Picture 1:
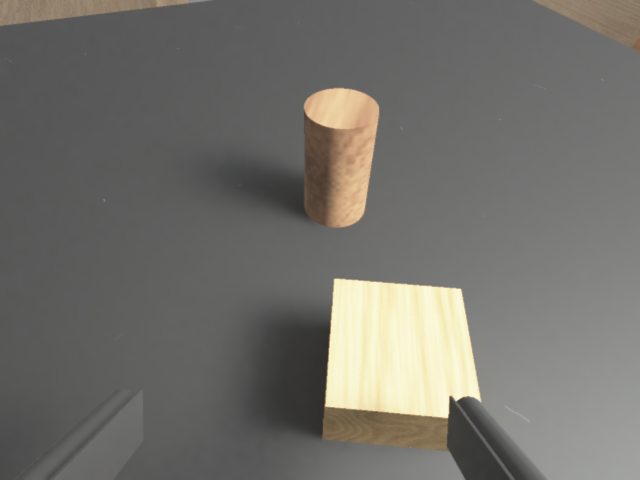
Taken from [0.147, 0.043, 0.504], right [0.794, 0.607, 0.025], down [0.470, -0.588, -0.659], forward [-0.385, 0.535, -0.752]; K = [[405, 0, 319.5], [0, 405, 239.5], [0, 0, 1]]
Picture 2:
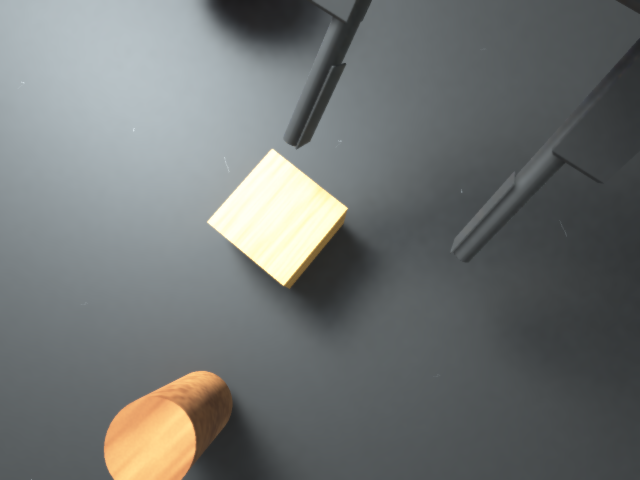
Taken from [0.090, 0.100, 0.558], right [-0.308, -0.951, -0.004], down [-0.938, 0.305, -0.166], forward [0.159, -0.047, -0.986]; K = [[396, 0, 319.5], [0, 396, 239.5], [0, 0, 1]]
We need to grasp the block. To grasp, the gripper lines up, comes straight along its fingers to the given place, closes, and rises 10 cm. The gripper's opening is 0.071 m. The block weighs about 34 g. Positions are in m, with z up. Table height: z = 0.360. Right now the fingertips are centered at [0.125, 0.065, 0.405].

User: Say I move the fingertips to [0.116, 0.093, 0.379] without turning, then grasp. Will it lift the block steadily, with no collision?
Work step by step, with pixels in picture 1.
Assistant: Open fingertips: [221, 354] and [437, 358]
Their height above the table: 0.019 m
Way in: a finger hits the block at [461, 408].
Answer: No

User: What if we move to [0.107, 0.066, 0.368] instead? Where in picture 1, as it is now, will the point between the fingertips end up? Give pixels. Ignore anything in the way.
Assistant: [256, 418]
